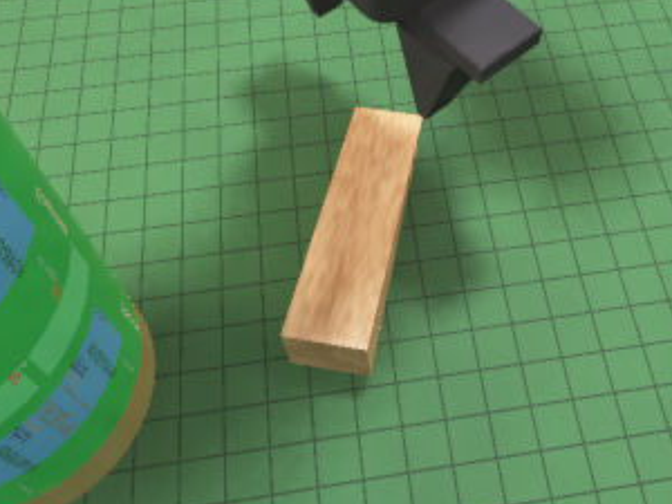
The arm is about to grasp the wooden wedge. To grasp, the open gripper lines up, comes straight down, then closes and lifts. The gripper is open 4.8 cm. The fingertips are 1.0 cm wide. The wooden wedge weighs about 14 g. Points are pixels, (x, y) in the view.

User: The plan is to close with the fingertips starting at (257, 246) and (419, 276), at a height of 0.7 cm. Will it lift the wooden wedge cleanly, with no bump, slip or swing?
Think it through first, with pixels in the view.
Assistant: Way in: clear.
The fingers overlap it by 0.9 cm from their tips.
Width at the pads: 2.2 cm
Once gripped, the pads press on it head-on.
Weight: about 14 g
Center of mass: (353, 252), 0.4 cm horizontally from the middle of where it's gripped
The pads can hold that.
Answer: Yes
